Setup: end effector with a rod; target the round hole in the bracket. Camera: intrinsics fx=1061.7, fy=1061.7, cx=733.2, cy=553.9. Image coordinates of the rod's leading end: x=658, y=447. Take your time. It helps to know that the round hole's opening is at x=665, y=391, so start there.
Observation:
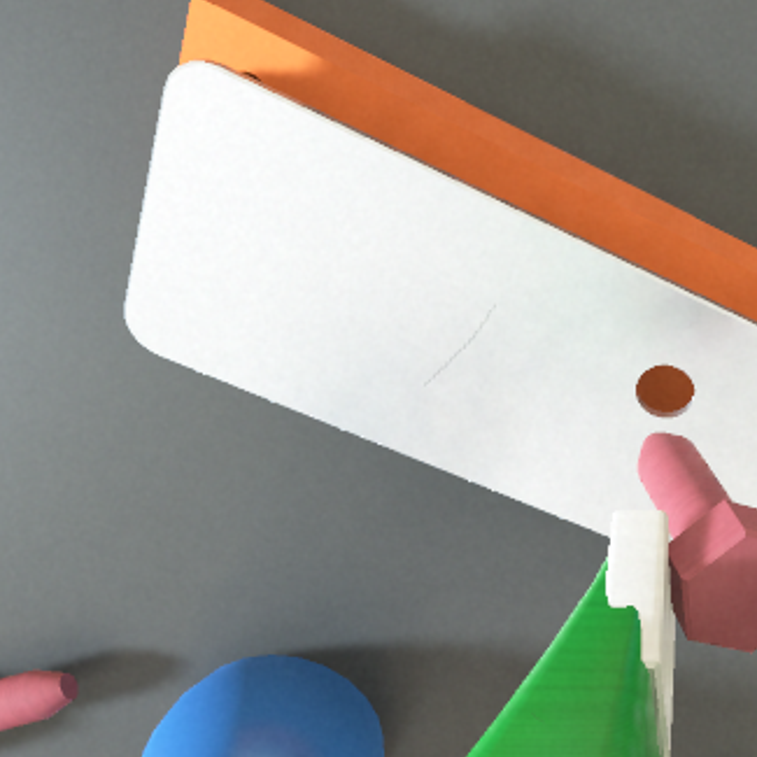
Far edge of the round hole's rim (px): x=662, y=417
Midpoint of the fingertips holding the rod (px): x=738, y=564
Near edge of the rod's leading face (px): x=659, y=431
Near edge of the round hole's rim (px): x=668, y=365
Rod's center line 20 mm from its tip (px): x=708, y=528
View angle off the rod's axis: 31°
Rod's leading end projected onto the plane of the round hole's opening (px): x=664, y=391

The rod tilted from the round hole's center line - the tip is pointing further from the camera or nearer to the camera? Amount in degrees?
6° further

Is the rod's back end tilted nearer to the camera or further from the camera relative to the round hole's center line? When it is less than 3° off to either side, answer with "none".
Nearer

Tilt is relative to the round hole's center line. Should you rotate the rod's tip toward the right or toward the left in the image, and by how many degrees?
Toward the right, 18°

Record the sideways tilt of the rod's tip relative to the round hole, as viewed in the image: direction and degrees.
Left, 18°
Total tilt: 19°
